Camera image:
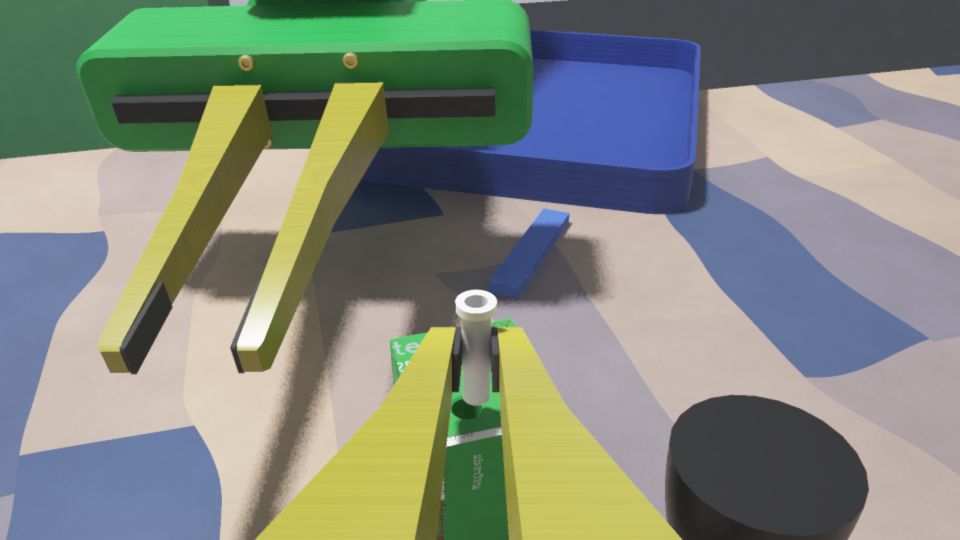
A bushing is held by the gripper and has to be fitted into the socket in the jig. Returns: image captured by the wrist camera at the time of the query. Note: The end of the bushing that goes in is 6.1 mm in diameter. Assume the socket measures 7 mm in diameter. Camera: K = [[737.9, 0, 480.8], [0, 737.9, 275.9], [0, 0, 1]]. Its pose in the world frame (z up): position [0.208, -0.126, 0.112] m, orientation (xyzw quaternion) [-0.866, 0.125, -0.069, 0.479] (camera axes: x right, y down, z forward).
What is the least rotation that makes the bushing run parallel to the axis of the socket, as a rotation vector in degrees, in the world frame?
[0, 0, 0]

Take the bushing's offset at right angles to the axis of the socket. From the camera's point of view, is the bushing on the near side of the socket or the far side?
The near side.

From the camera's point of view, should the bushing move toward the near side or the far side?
Toward the far side.

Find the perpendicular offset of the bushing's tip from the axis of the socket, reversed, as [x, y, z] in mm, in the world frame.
[-1.4, 2.9, 0.0]

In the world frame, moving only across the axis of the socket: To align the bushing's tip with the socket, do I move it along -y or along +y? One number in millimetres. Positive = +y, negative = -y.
2.9

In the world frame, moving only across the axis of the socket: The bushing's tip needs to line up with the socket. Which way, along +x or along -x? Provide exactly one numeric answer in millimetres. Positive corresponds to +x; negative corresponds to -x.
-1.4
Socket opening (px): (466, 406)
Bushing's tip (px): (476, 396)
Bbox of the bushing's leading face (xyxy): [462, 386, 490, 405]
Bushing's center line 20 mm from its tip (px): (476, 321)
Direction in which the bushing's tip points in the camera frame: [0.00, 0.85, 0.53]
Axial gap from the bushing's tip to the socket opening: 5.2 mm
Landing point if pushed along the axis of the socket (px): (476, 414)
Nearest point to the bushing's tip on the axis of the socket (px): (466, 388)
